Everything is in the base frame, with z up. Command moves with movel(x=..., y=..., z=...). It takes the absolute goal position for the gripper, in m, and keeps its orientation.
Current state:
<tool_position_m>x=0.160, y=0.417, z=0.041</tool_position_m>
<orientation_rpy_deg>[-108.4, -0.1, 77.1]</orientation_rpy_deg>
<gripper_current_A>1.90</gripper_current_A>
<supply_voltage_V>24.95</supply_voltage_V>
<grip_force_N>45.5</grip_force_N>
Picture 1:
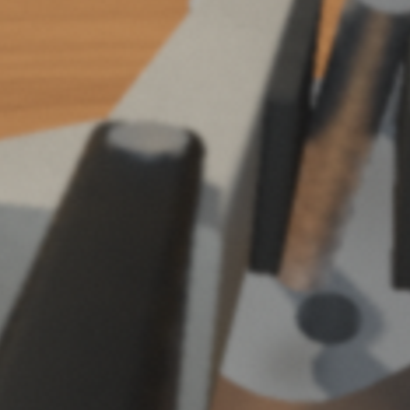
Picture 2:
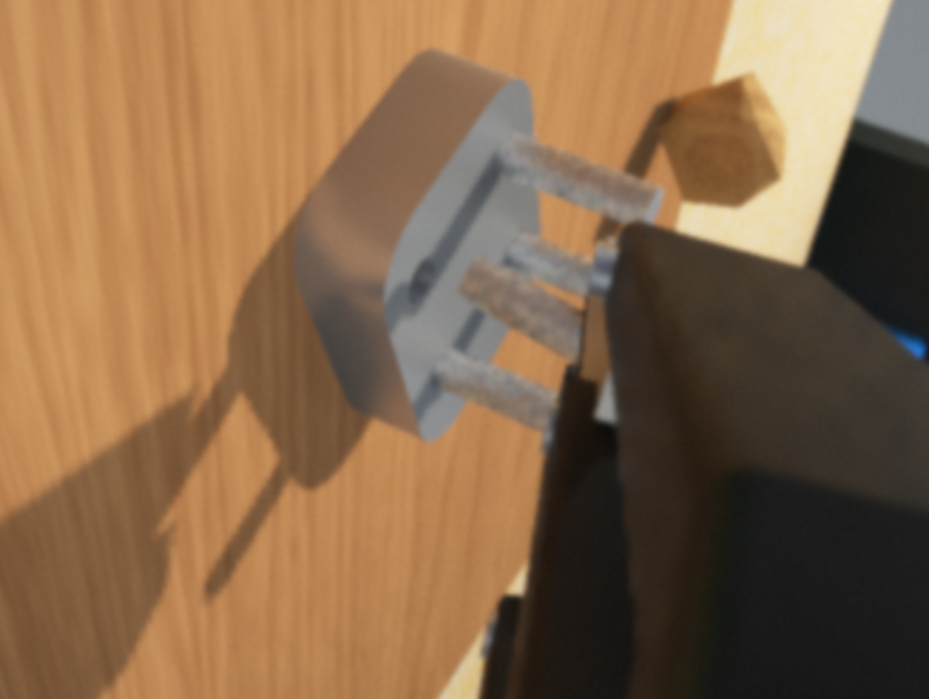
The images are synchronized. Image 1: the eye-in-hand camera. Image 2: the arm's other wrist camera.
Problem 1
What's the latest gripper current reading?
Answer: 1.90 A
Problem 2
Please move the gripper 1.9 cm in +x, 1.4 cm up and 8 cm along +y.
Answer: movel(x=0.179, y=0.497, z=0.055)
